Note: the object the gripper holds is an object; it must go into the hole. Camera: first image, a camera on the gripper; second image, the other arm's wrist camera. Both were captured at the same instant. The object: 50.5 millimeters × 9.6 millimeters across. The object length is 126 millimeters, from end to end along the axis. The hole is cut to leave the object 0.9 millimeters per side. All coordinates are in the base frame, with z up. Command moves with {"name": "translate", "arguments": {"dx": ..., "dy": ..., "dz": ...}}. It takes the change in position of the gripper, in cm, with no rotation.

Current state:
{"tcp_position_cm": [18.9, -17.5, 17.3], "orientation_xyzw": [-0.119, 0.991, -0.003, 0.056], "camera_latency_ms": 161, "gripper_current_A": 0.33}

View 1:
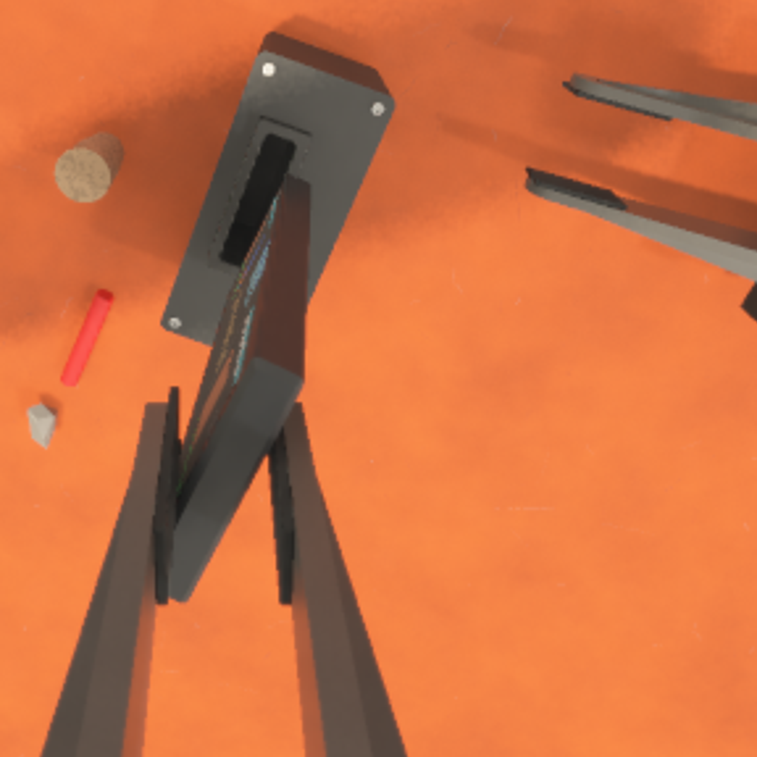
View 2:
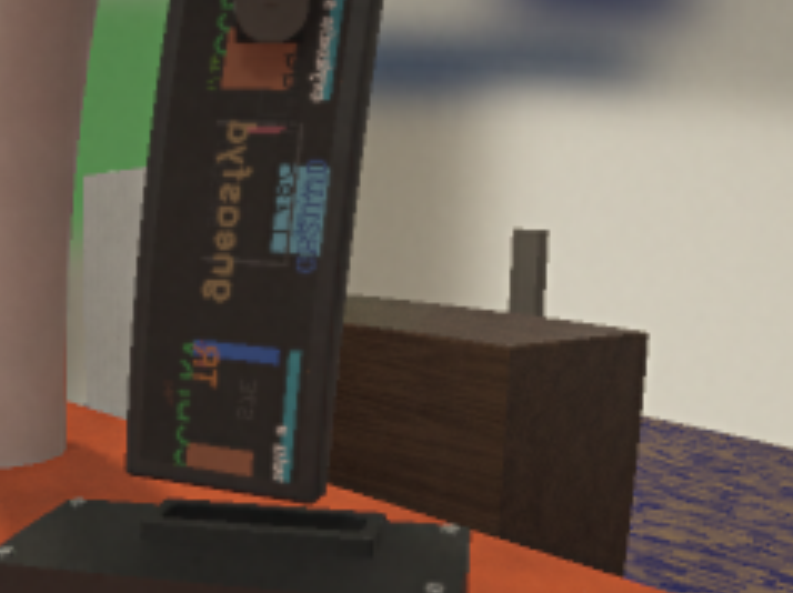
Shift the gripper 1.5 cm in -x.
{"name": "translate", "arguments": {"dx": -1.5, "dy": 0.0, "dz": 0.0}}
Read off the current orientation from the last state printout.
[-0.119, 0.991, -0.003, 0.056]
